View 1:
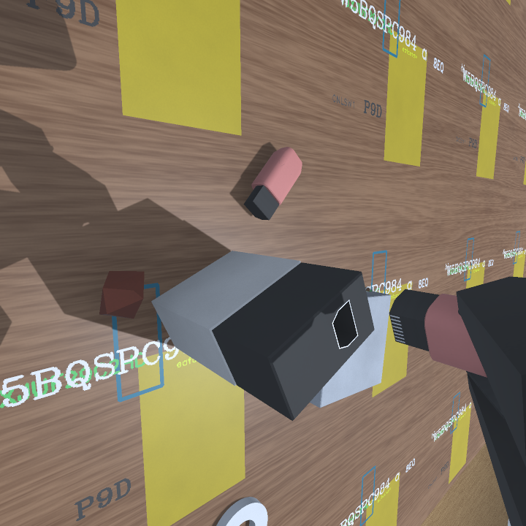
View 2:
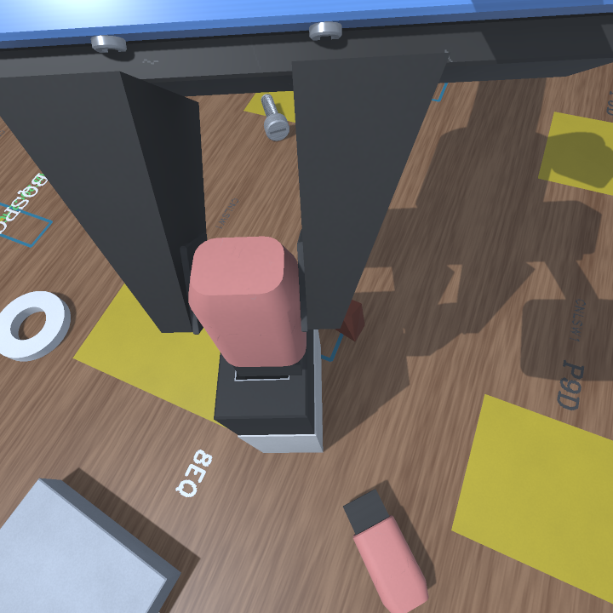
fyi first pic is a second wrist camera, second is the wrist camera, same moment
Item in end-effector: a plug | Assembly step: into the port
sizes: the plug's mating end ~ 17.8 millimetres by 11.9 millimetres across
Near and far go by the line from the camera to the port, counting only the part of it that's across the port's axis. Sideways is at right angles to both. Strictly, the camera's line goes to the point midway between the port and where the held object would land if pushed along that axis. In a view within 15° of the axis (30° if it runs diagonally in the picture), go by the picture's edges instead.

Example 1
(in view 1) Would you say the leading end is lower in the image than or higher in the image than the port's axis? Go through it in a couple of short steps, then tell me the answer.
Leading end at x=400, y=318, port at x=344, y=326
Gap along the axis ≈ 22.1 mm
Pushed straight in, it lands at x=349, y=305
Its miss has a component of 21.9 px toward the top of the picture
Scale that way ≈ 2.44 px/mm
Offset = 21.9 / 2.44 = 9.0 mm
Answer: Higher
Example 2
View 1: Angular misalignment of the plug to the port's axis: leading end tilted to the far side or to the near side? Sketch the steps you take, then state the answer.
Leading end at x=400, y=318
20 mm back along its center line: x=459, y=332
If it were straight, that would be at x=459, y=332
The difference has a component of 0.9 px to the near side
At about 1.13 px/mm, that's 0.9 / 1.13 = 0.8 mm
Its rear end leans asin(0.8 / 20) = 2° that way, so its leading end points to the far side
Answer: Far side
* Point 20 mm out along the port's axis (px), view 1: x=390, y=340
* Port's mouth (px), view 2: x=262, y=361
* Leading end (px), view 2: x=271, y=356
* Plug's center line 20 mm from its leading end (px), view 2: x=260, y=327
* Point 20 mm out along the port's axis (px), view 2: x=250, y=340
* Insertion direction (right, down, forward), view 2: [0.08, 0.44, 0.89]
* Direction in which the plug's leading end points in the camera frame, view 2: [0.06, 0.46, 0.88]
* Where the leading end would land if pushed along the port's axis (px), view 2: x=282, y=377
